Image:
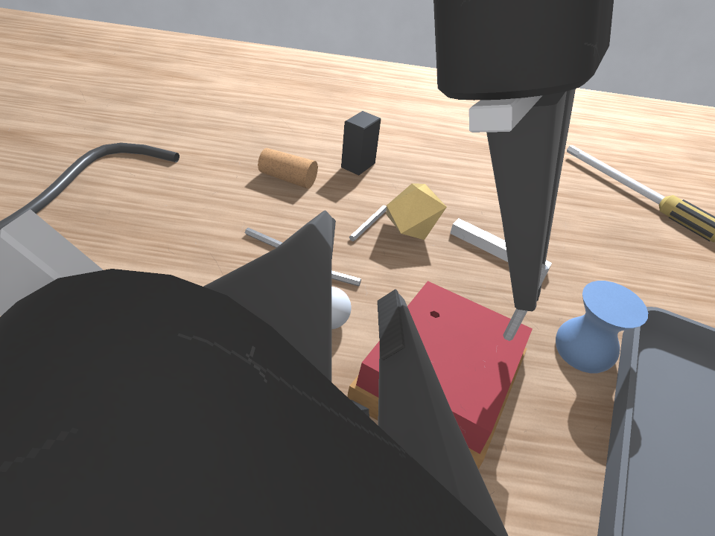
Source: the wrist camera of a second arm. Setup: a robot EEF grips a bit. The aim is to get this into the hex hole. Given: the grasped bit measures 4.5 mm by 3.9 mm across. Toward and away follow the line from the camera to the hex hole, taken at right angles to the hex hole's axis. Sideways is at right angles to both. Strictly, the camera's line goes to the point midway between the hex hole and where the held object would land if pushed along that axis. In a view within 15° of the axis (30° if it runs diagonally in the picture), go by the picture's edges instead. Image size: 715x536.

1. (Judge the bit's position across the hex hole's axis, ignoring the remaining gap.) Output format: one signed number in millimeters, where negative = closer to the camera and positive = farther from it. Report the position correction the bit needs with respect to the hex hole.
6

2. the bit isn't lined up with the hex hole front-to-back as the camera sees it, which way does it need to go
back, away from the camera

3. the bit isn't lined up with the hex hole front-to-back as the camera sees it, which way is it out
forward, toward the camera

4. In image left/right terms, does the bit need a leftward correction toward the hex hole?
Yes

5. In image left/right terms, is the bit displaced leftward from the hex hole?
No
